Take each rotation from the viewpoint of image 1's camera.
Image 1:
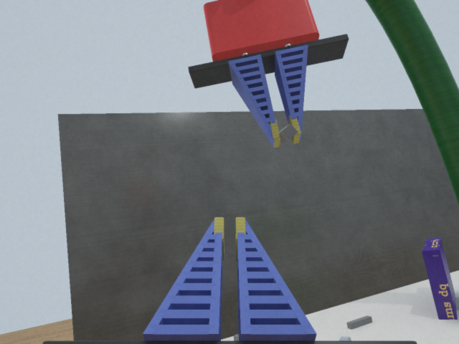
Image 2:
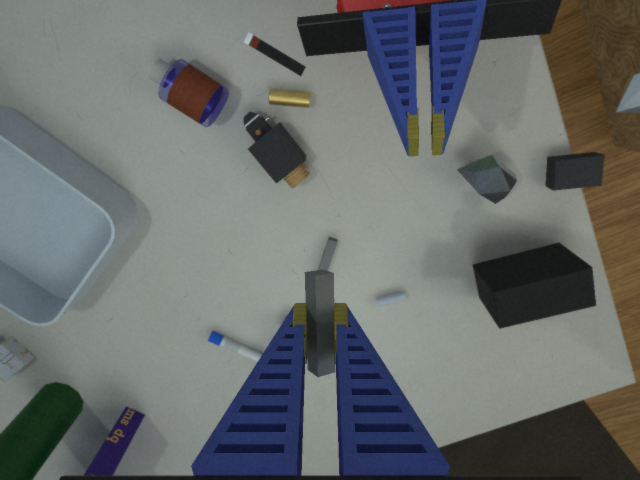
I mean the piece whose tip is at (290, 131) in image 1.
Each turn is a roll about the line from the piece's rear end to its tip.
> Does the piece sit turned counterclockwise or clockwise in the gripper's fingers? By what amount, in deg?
counterclockwise, 30.7 deg

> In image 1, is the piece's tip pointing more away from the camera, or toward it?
toward
